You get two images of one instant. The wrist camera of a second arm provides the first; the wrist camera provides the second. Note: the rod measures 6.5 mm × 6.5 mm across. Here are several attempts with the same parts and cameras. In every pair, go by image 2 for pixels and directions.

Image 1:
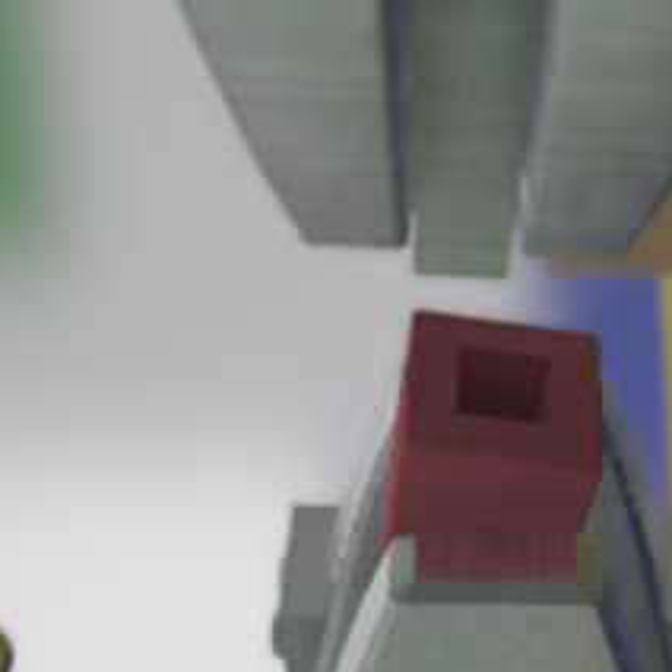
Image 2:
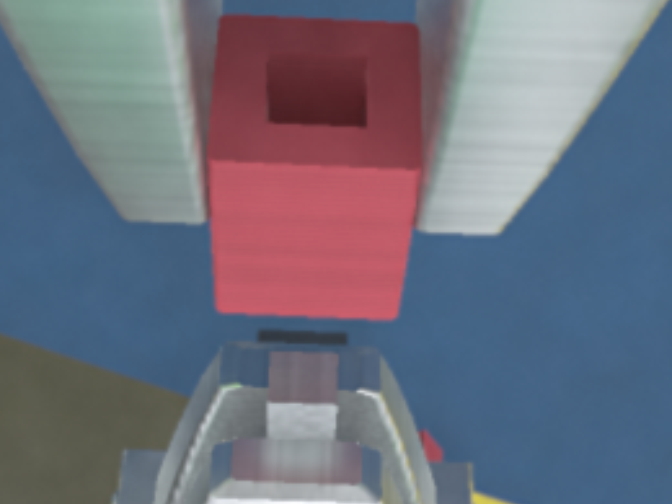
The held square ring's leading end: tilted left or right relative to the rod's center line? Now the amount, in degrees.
1 deg left
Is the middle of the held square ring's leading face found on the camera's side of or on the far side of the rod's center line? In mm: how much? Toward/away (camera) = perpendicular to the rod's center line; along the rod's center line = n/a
3.8 mm to the far side
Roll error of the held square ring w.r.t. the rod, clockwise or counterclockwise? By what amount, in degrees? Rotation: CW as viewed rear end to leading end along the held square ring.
0 deg
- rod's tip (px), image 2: (303, 377)

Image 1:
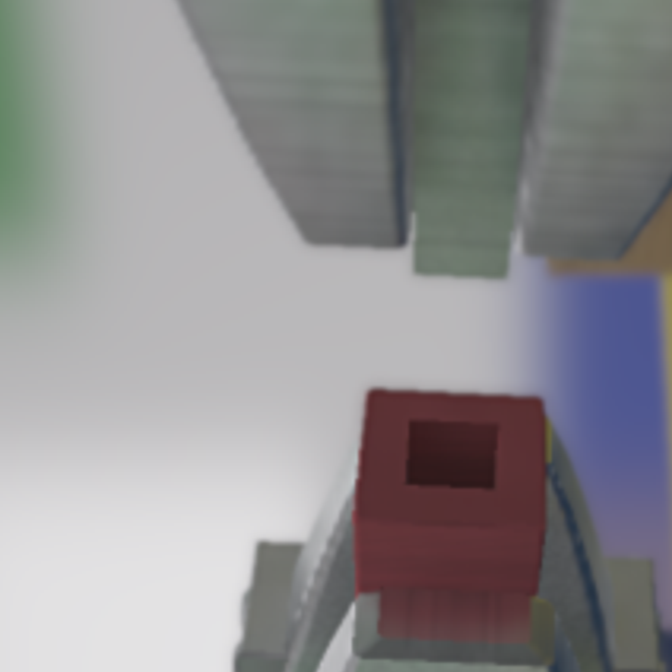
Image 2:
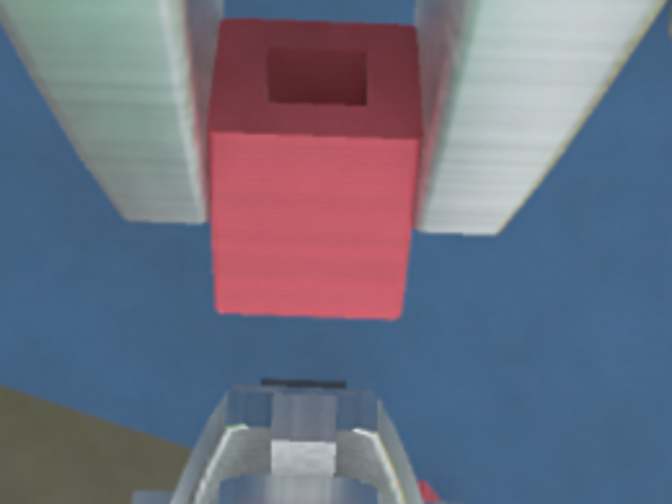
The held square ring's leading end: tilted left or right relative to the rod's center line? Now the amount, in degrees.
0 deg
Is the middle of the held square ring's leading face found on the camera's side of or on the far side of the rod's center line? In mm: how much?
0.0 mm
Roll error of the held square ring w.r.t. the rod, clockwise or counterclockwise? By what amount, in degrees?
0 deg
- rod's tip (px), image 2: (304, 417)

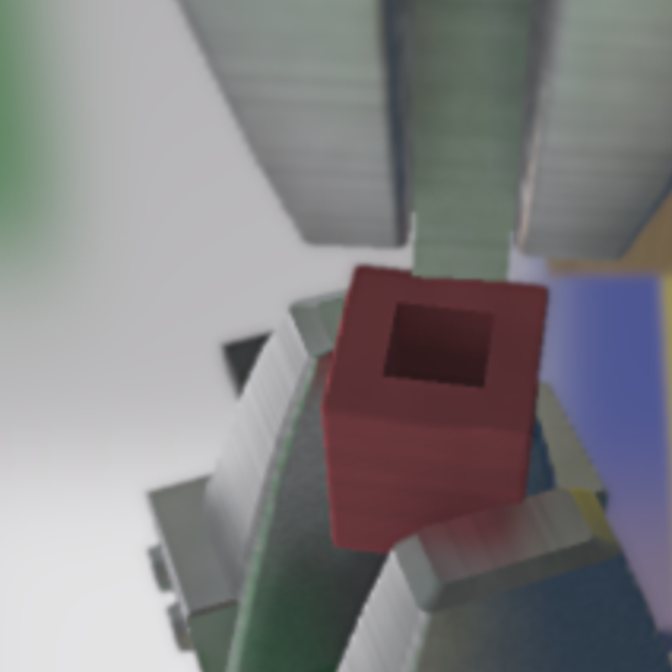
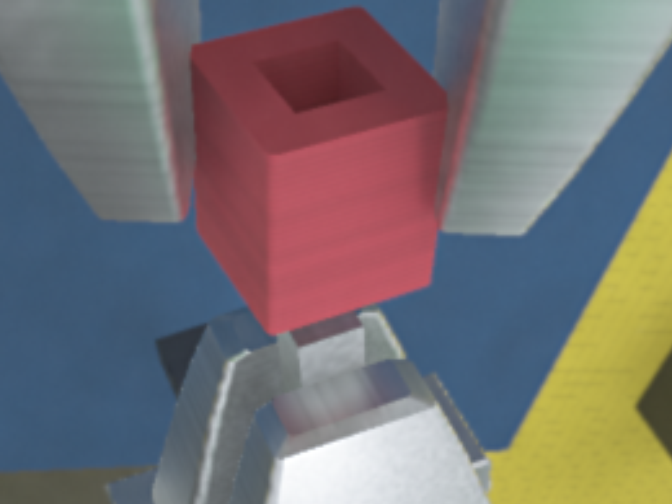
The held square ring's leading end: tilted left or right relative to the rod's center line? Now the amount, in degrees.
5 deg left
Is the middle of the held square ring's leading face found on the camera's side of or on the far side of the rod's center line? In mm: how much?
1.5 mm to the camera's side
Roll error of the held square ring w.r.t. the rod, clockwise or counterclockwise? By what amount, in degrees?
5 deg counterclockwise
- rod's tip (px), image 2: (318, 314)
